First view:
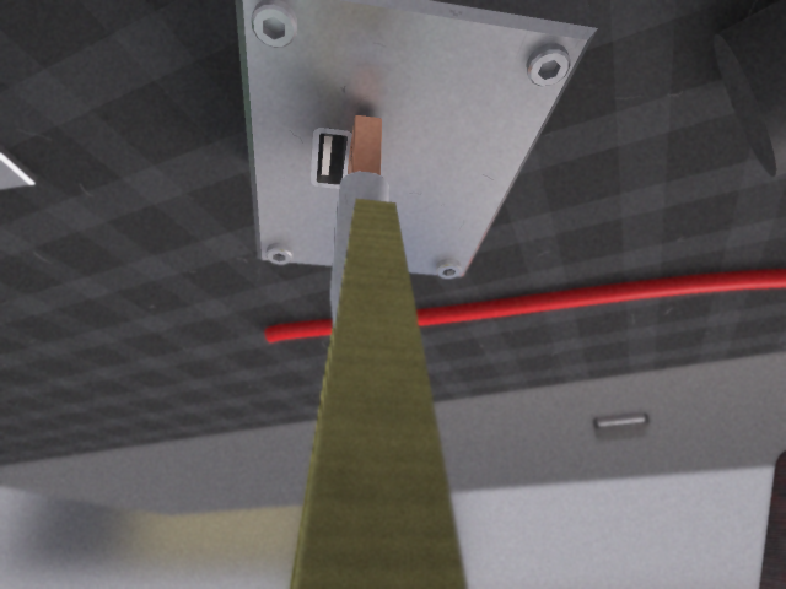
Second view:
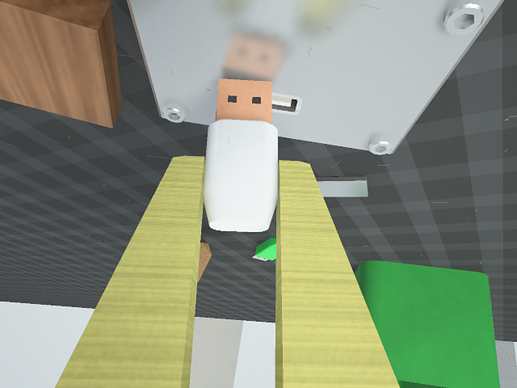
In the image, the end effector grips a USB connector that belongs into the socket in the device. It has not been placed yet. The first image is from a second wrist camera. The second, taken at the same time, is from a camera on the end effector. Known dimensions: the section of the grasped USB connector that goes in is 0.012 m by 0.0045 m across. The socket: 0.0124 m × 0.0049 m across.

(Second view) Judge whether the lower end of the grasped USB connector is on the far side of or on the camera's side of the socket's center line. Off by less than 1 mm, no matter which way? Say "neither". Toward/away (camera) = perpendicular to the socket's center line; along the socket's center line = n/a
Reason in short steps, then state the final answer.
The second view: tip at (245, 86), socket at (271, 102)
The first view: tip at (364, 140), socket at (331, 160)
Let g be the gap along the axis, d the offset away from the second view's camera, and s the offset to the right in the second view
s ≈ -6.7 mm
In the second view it looks -2.6 mm out along the axis: 0.78 g + 0.63 d + 0.03 s = -2.6
In the first view it looks 5.4 mm across the axis (right is positive): -1.0 d - 0.08 s = 5.4
Solving: g = 0.9 mm, d = -4.9 mm
So: camera's side

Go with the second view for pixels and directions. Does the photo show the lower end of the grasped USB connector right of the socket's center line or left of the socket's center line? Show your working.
Tip at (245, 86), socket at (271, 102)
Gap along the axis ≈ 0.9 mm
Pushed straight in, it lands at (245, 83)
Its miss has a component of 28.6 px left
Scale that way ≈ 4.24 px/mm
Offset = 28.6 / 4.24 = 6.7 mm
So: left

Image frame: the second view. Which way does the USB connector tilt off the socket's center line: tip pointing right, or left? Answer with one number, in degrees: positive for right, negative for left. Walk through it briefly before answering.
Tip at (245, 86)
30 mm back along its center line: (239, 206)
If it were straight, that would be at (220, 204)
The difference has a component of 19.6 px right
At about 5.1 px/mm, that's 19.6 / 5.1 = 3.8 mm
Its rear end leans asin(3.8 / 30) = 7° that way, so its tip points left
So: -7
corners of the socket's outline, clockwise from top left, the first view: (319, 132), (347, 135), (341, 185), (316, 182)
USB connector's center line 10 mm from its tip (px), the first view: (362, 187)
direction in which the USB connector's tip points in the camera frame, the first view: [0.02, -0.91, 0.41]
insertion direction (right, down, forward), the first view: [-0.01, -0.85, 0.52]
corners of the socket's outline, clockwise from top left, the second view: (246, 91), (297, 99), (294, 112), (245, 104)
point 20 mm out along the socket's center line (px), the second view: (259, 173)
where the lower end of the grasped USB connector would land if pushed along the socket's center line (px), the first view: (364, 136)

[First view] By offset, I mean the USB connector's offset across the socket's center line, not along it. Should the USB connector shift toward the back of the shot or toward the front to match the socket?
Toward the back

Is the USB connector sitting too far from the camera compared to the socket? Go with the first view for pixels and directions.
No
